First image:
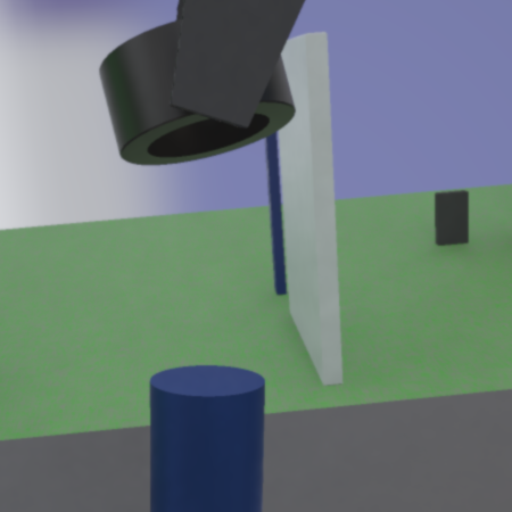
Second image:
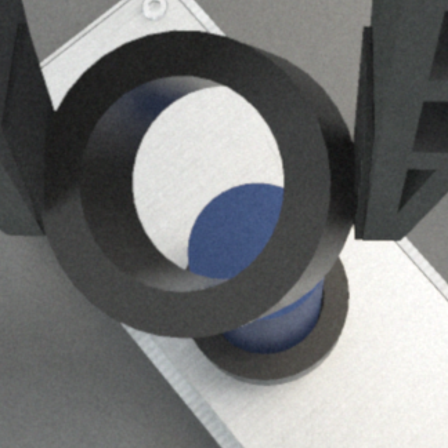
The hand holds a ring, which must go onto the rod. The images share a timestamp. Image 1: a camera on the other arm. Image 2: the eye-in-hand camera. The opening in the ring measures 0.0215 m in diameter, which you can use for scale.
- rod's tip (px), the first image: x=207, y=379
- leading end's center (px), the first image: x=208, y=136
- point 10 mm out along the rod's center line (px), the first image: x=208, y=324
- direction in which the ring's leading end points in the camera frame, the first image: [0.25, 0.97, -0.04]
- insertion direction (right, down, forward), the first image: [-0.02, 0.98, 0.18]
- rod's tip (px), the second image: x=257, y=250
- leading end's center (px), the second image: x=223, y=182
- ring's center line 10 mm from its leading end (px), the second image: x=194, y=183
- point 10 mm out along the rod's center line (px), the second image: x=254, y=237
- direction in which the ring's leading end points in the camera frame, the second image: [0.26, 0.01, 0.96]
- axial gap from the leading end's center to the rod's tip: 42.0 mm
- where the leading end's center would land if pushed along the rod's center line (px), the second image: x=240, y=250
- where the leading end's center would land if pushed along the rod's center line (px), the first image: x=206, y=376
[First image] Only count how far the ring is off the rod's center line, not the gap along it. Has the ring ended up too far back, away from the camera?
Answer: Yes
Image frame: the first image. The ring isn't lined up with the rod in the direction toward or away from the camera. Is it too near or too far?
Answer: Too far
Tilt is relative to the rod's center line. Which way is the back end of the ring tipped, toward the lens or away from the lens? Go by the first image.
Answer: Away from the lens
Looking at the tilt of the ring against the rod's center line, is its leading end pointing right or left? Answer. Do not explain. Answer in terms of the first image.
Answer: right
